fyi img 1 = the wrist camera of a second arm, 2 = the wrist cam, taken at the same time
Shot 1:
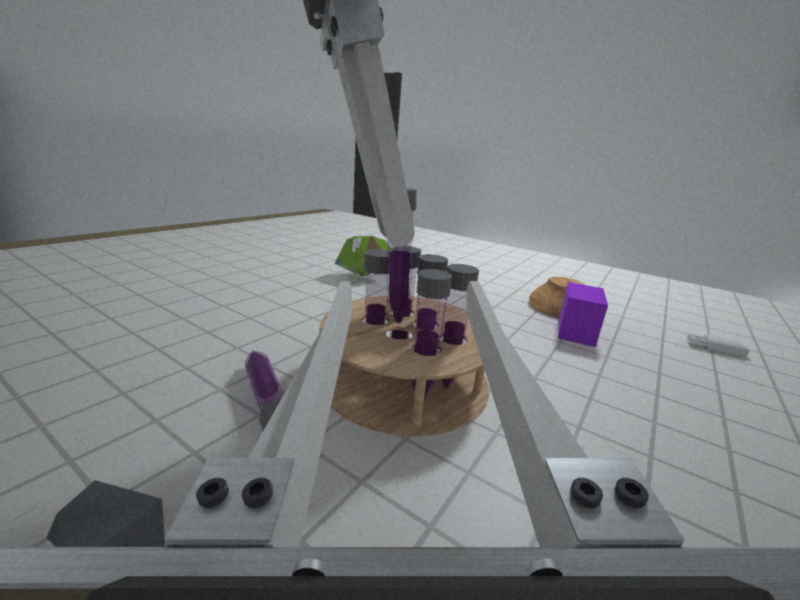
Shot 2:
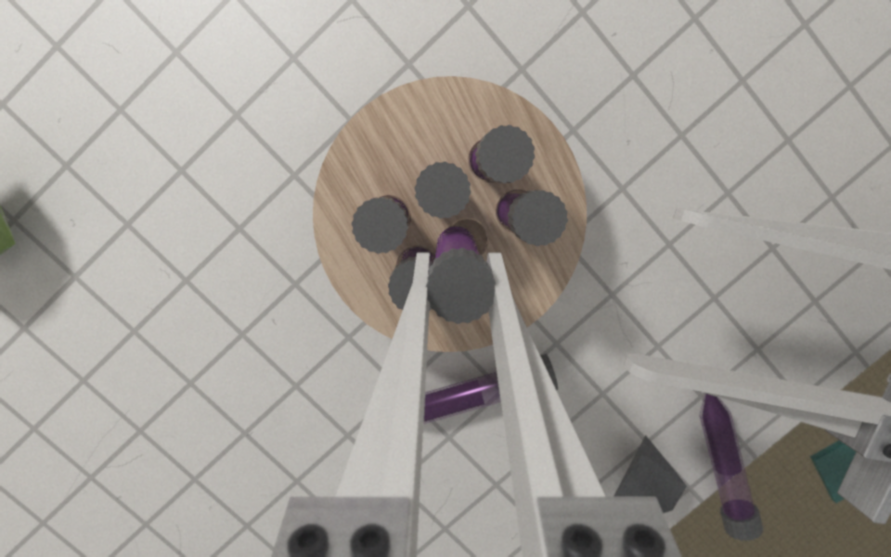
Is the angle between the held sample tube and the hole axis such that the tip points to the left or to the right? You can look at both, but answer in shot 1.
Right
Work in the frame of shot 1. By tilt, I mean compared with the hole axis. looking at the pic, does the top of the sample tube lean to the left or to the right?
left
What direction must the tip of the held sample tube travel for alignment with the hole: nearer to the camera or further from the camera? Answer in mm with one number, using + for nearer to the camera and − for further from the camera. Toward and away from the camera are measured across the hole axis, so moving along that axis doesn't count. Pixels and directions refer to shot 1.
+5.0
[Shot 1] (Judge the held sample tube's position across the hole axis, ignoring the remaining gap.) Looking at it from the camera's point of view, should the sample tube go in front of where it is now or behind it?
front
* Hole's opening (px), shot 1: (399, 332)
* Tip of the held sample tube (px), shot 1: (398, 323)
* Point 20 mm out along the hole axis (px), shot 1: (401, 302)
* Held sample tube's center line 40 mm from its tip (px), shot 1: (399, 259)
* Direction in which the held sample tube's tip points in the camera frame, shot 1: [-0.01, 0.94, 0.35]
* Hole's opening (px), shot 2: (467, 239)
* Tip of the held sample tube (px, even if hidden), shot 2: (455, 239)
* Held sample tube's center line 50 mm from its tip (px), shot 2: (458, 266)
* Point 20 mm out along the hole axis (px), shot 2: (471, 245)
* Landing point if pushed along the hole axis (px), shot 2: (454, 238)
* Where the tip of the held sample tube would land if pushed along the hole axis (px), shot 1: (398, 329)
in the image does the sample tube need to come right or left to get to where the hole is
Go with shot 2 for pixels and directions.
right
